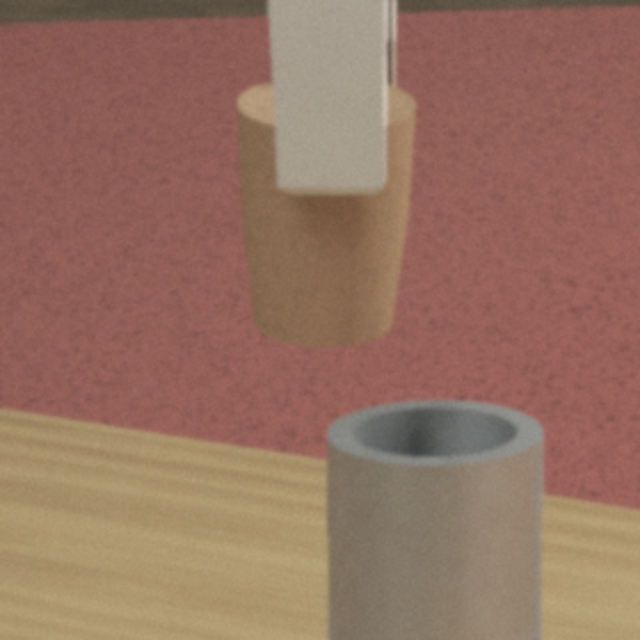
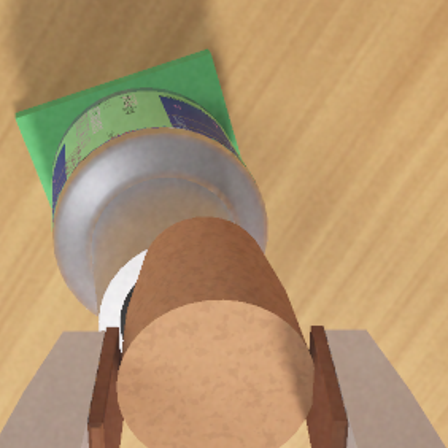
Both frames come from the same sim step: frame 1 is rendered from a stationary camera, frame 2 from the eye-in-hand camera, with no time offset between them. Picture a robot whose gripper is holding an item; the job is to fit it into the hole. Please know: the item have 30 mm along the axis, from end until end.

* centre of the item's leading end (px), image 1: (323, 321)
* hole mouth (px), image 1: (435, 431)
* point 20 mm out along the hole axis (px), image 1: (434, 284)
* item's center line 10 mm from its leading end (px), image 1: (324, 249)
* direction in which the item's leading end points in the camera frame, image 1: [-0.06, 0.95, 0.31]
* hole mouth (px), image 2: (186, 320)
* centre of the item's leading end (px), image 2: (204, 274)
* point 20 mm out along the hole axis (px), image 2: (204, 382)
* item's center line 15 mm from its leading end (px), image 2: (209, 325)
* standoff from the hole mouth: 15 mm
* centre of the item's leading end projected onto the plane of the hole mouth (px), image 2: (190, 236)
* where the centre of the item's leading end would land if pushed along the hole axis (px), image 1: (324, 430)
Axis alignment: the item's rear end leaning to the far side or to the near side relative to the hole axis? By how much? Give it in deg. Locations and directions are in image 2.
0 degrees
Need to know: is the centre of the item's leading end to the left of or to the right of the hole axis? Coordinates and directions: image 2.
right
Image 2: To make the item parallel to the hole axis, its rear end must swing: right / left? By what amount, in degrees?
right, 6 degrees
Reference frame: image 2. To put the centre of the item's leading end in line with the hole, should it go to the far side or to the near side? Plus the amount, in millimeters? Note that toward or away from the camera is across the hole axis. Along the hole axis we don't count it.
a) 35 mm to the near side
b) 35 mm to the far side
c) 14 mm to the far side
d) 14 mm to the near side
c
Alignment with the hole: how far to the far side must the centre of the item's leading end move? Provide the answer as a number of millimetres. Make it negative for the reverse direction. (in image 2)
14
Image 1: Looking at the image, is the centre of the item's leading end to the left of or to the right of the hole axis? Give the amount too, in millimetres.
left, 14 mm
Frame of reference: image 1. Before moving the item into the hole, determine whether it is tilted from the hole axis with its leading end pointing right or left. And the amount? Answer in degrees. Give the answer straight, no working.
left, 1 degree
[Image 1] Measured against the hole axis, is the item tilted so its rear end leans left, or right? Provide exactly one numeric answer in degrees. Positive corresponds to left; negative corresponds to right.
-1
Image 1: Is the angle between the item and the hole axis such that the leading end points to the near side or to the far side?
far side
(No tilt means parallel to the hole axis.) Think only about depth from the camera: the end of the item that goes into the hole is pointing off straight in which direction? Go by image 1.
Away from the camera
